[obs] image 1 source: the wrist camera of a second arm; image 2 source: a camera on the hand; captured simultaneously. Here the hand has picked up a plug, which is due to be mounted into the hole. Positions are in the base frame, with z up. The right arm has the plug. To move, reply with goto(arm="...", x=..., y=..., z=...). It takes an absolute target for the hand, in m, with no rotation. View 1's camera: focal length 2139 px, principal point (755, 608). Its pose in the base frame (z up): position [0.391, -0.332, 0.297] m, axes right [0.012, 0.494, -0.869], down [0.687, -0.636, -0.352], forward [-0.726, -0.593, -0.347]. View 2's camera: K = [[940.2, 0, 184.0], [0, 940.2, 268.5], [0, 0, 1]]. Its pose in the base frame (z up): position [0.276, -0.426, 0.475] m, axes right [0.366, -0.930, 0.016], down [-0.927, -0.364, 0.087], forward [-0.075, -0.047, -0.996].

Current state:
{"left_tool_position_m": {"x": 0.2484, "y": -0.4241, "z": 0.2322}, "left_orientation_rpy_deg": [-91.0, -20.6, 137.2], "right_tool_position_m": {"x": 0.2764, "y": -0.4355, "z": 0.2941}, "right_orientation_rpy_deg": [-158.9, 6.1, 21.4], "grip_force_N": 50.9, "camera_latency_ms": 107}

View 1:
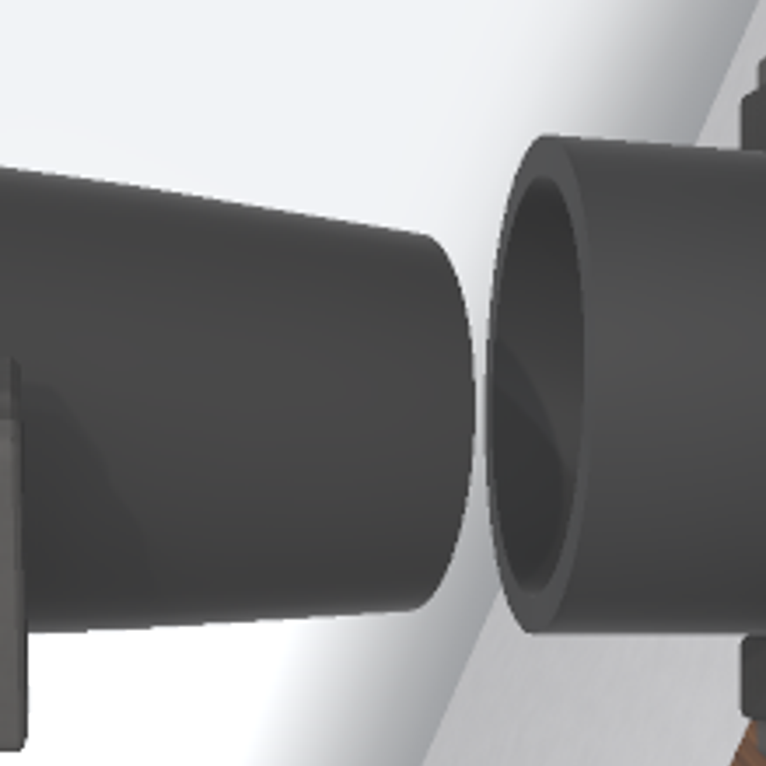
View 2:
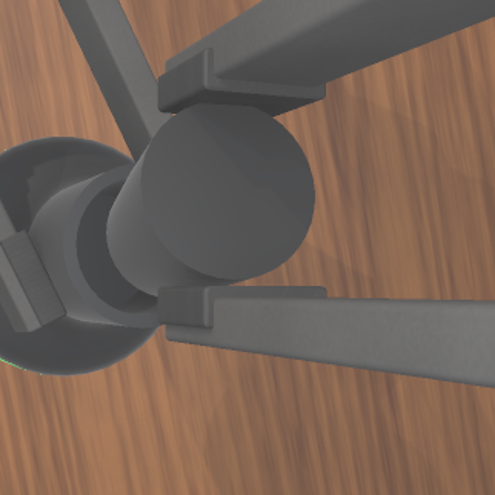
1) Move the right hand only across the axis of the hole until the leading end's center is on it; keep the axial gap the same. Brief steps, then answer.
Now at {"x": 0.2764, "y": -0.4355, "z": 0.2941}
Move by {"x": -0.0025, "y": 0.0016, "z": 0.0011}
x: 0.2764 - 0.0025 = 0.2739
y: -0.4355 + 0.0016 = -0.4339
z: 0.2941 + 0.0011 = 0.2952
So: goto(arm="right", x=0.2739, y=-0.4339, z=0.2952)
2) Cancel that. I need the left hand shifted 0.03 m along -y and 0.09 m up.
goto(arm="left", x=0.2484, y=-0.4541, z=0.3222)
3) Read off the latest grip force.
50.9 N
